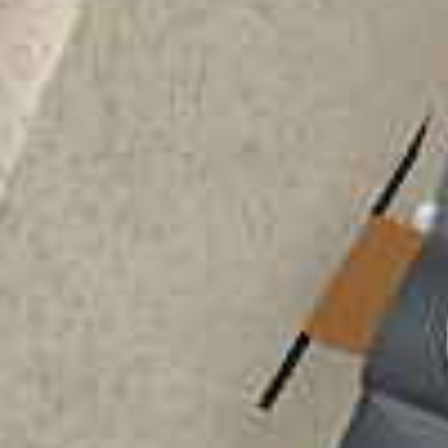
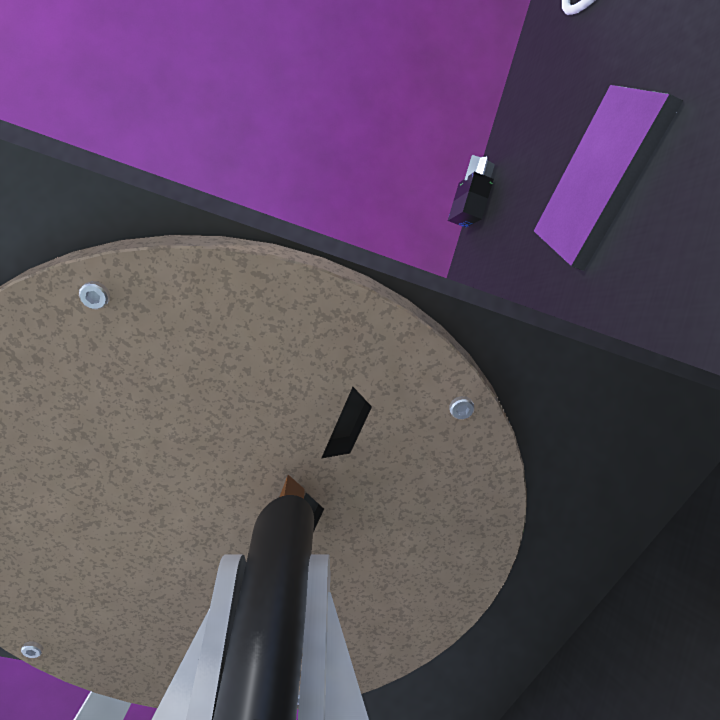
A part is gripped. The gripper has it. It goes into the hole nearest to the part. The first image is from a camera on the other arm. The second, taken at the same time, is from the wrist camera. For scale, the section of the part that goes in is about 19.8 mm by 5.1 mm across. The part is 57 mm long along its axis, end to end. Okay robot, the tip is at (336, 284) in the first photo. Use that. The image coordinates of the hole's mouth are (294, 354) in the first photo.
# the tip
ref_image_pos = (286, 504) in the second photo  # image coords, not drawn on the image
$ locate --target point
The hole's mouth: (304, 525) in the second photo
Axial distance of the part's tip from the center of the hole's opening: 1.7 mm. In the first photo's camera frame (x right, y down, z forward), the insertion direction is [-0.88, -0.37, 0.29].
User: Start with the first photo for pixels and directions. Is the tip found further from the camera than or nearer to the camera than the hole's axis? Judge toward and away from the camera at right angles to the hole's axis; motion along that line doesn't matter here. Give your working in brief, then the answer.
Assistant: The first photo: tip at (336, 284), hole at (294, 354)
The second photo: tip at (286, 504), hole at (304, 525)
Let g be the gap along the axis, d the offset away from the first photo's camera, and s the offset downward in the first photo
s ≈ -9.5 mm
In the first photo it looks 1.4 mm out along the axis: 0.98 g + 0.21 d + 0.01 s = 1.4
In the second photo it looks -4.5 mm across the axis (right is positive): 0.93 d + 0.36 s = -4.5
Solving: g = 1.8 mm, d = -1.2 mm
Answer: Nearer
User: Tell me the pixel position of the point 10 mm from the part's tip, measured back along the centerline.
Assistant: (414, 313)
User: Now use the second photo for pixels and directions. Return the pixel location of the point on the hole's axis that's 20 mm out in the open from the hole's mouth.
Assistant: (300, 591)
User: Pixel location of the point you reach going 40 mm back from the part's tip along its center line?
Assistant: (263, 659)
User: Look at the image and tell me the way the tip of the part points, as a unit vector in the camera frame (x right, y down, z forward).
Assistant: [0.00, -0.50, 0.87]
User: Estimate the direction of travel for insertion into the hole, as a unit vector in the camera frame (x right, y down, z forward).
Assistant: [-0.04, -0.49, 0.87]
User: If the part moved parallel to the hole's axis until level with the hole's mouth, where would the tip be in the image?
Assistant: (287, 499)
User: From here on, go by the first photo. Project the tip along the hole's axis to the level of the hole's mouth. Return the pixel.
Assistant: (322, 279)
